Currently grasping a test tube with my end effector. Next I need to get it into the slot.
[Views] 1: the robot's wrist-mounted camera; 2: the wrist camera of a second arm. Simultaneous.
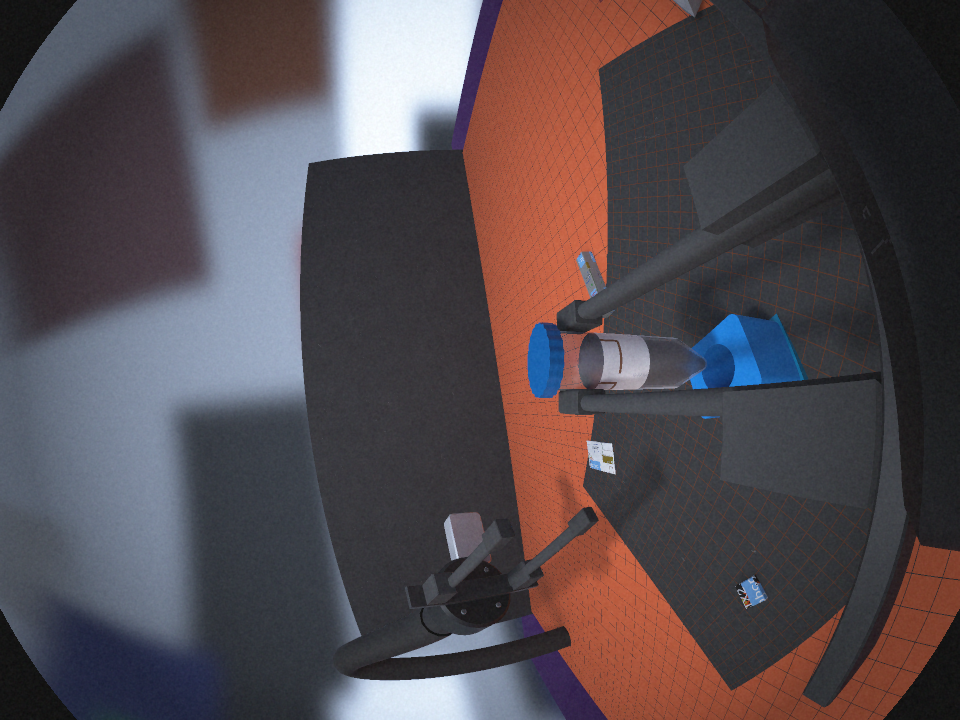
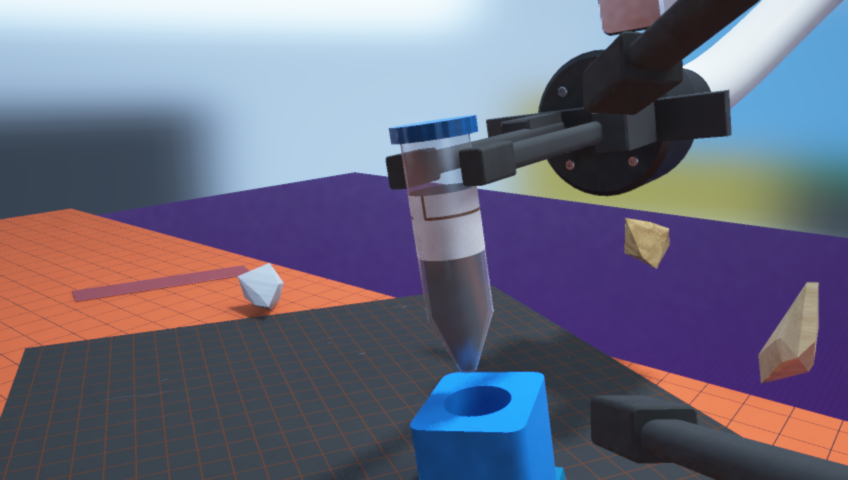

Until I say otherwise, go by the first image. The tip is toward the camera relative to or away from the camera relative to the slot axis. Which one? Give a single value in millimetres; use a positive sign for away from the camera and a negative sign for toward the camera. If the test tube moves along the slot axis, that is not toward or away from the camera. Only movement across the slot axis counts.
0.2
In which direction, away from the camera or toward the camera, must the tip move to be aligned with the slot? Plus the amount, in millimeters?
toward, 0.2 mm
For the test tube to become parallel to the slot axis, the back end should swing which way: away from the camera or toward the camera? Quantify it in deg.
0 deg
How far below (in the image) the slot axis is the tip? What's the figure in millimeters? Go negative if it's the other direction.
-2.3
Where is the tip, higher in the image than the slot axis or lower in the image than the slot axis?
higher
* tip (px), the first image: (703, 363)
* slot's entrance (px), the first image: (717, 368)
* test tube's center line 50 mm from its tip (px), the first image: (628, 362)
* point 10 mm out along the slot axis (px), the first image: (705, 368)
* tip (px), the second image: (468, 370)
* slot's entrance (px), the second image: (477, 400)
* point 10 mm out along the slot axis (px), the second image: (473, 376)
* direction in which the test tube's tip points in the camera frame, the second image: [0.15, 0.97, 0.21]
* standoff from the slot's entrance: 12.2 mm
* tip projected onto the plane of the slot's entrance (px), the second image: (472, 399)
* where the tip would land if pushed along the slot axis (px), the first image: (717, 364)
